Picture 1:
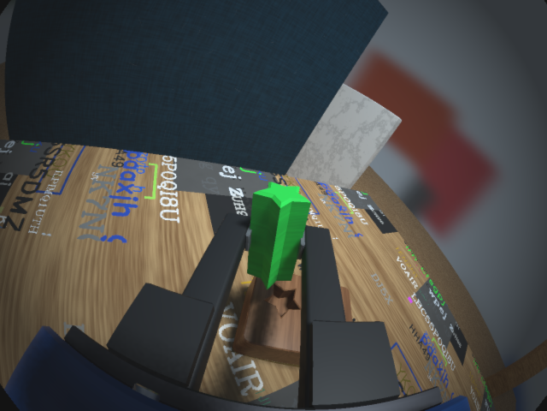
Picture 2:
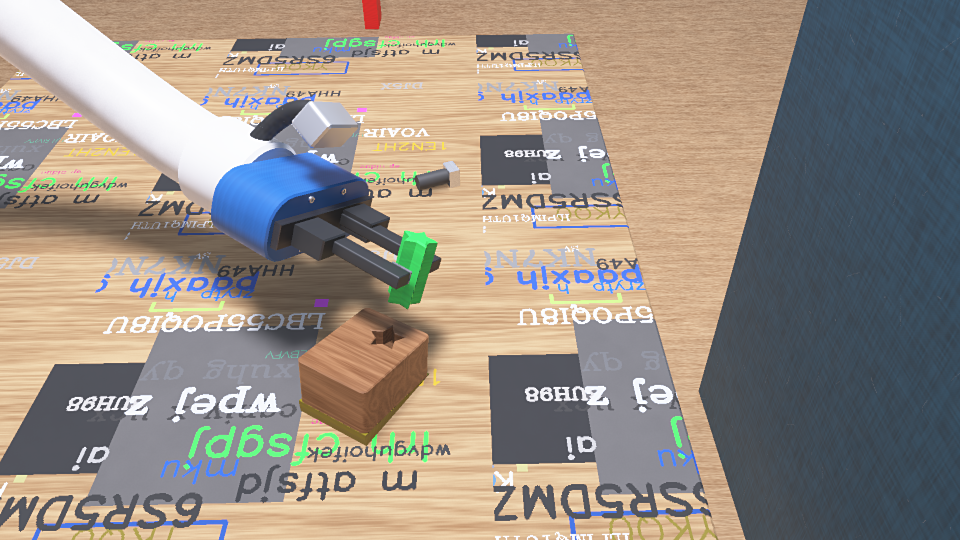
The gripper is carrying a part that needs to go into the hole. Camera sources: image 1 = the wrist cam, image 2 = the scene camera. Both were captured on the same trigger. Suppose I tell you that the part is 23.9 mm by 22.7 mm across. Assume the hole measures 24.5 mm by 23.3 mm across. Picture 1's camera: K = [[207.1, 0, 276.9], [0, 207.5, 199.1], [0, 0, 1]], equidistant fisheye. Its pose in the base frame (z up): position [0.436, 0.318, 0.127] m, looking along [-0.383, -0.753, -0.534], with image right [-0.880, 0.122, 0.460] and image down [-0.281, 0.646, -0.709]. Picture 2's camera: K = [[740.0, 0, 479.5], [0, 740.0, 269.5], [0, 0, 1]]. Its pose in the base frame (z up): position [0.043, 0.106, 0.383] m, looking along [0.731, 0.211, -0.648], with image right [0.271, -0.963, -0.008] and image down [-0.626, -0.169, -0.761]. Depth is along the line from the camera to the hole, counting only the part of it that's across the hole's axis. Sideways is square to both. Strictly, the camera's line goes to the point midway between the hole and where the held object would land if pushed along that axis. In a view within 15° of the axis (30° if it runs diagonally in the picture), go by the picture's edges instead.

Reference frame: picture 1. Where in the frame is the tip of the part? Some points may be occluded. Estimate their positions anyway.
x=269, y=273
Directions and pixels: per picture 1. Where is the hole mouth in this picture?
x=283, y=299
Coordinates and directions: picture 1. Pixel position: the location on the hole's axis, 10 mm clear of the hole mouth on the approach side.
x=289, y=292
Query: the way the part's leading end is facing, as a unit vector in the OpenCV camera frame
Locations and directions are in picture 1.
[-0.13, 0.88, 0.45]
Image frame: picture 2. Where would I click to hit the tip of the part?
x=401, y=300
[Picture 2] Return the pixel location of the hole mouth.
x=386, y=337
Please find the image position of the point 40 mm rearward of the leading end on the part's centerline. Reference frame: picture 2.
x=416, y=250
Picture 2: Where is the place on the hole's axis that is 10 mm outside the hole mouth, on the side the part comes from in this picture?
x=386, y=325
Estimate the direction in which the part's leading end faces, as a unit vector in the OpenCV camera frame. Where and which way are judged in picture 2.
[-0.28, 0.86, 0.43]
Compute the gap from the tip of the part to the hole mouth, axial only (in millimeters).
21.5 mm
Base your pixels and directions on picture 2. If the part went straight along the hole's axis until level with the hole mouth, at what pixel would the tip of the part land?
x=401, y=325
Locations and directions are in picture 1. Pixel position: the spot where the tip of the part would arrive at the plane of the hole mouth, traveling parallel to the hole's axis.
x=259, y=291
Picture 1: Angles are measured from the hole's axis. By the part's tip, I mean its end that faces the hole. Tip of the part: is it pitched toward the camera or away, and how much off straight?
Toward, 2°
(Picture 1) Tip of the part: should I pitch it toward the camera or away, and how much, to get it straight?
Away, 2°
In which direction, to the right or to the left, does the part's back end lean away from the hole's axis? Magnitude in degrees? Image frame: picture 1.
left, 14°
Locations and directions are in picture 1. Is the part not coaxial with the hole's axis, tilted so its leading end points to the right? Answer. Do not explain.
yes
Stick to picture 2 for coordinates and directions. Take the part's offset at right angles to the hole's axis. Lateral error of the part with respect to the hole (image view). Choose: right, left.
Right
